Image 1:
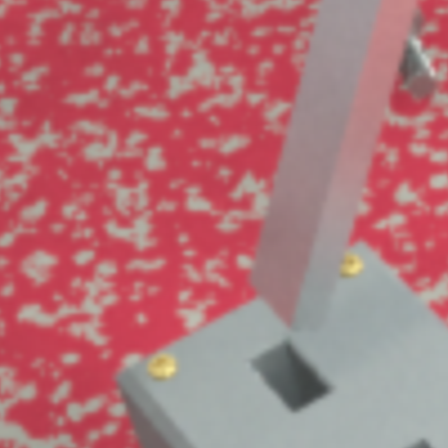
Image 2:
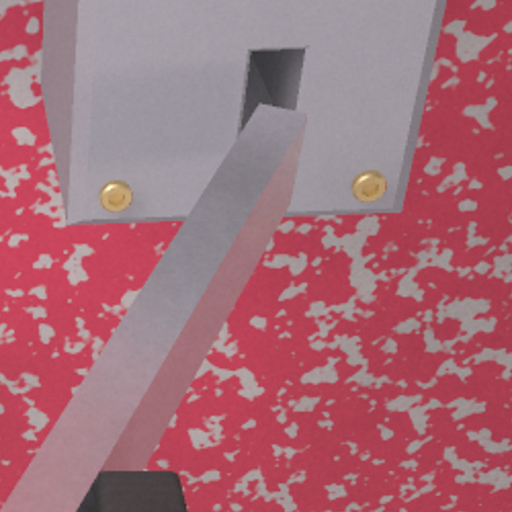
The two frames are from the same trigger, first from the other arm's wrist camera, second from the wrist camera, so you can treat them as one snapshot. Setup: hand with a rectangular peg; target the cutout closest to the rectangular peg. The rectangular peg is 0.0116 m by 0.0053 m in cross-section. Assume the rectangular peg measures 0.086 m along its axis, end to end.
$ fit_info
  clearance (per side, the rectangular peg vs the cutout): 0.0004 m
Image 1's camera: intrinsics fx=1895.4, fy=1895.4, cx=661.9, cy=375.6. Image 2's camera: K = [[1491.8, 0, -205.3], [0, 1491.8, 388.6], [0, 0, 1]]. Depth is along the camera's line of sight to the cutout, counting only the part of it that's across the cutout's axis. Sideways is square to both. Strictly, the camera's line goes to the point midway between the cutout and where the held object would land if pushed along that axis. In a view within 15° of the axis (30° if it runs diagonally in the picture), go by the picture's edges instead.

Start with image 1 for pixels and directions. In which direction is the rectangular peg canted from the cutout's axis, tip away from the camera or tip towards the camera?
Towards
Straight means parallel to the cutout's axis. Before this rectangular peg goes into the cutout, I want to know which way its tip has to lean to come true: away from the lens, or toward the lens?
Away from the lens
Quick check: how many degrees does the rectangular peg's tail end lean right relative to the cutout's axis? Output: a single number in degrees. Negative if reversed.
25.2
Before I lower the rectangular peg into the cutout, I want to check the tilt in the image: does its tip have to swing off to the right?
Yes
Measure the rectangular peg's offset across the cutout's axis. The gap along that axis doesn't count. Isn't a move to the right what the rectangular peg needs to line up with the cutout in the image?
No
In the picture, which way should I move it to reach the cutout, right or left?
left
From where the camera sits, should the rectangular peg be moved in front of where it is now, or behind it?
in front
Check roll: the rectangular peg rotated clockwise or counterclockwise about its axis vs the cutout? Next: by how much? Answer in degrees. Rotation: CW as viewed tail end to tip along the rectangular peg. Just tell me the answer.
Clockwise, 1.8°
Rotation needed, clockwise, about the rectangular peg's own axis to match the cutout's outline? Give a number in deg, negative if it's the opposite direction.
-1.8
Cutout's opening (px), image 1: (288, 374)
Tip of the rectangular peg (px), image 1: (284, 309)
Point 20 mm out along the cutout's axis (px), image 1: (261, 273)
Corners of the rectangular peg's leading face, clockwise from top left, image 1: (254, 290), (278, 287), (315, 328), (290, 331)
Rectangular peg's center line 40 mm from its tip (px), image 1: (357, 41)
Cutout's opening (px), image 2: (272, 100)
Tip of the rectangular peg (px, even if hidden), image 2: (277, 151)
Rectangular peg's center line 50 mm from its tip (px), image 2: (122, 412)
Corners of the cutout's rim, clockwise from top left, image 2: (251, 52), (306, 50), (291, 145), (239, 148)
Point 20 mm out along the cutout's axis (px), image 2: (311, 188)
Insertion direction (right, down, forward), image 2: [0.04, -0.62, 0.78]
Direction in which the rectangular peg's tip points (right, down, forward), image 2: [0.49, -0.58, 0.65]
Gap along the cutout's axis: 11.8 mm
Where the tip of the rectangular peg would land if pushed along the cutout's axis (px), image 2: (256, 101)
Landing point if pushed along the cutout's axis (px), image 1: (300, 367)
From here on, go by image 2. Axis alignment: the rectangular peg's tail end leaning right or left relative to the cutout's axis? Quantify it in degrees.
Left, 24.5°
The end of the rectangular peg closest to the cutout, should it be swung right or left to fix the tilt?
It should be swung left.
